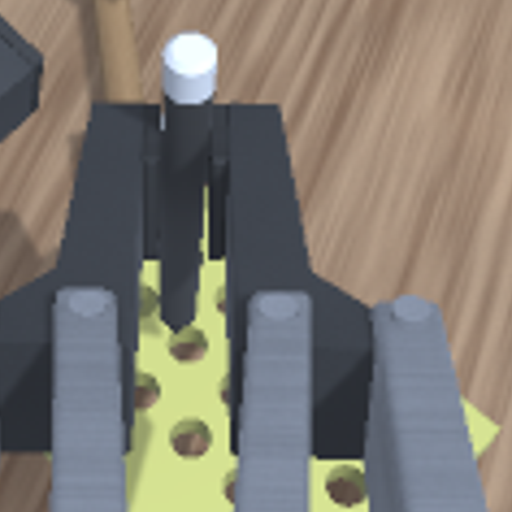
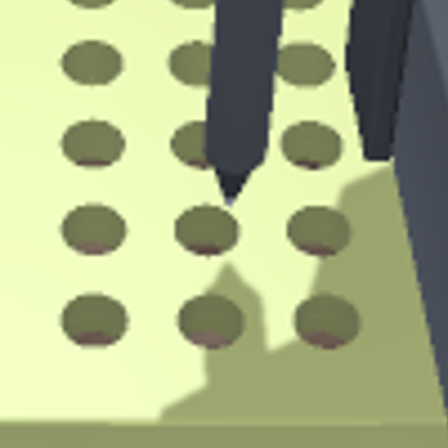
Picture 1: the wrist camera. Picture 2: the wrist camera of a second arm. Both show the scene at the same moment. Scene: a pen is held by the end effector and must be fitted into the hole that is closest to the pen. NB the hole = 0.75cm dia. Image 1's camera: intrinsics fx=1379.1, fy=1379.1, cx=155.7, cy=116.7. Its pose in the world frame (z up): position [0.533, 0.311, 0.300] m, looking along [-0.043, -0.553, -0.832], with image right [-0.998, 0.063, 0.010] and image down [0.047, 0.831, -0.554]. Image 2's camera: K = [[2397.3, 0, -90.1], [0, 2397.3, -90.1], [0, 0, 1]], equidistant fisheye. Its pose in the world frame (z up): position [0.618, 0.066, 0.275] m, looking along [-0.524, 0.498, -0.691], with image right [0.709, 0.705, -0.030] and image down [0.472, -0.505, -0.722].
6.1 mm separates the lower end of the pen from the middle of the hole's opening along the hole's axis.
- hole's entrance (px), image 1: (187, 344)
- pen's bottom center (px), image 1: (176, 333)
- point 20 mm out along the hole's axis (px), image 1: (191, 296)
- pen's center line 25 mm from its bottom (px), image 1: (179, 269)
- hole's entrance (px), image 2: (206, 230)
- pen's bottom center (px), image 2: (228, 205)
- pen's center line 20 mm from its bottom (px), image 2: (241, 84)
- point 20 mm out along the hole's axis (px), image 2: (218, 113)
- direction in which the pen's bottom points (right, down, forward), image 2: [0.03, 0.72, 0.69]
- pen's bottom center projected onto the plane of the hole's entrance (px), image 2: (225, 239)
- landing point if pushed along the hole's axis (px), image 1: (175, 347)
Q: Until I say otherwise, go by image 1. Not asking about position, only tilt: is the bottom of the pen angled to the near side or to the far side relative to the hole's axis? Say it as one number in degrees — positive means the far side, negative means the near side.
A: 0
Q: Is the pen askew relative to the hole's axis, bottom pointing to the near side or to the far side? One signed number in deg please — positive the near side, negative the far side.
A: 0
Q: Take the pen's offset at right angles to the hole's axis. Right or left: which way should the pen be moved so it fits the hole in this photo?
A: right
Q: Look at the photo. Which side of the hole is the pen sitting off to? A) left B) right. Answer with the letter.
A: A
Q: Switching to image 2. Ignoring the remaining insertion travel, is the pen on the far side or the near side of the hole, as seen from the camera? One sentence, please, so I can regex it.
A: It is on the near side.
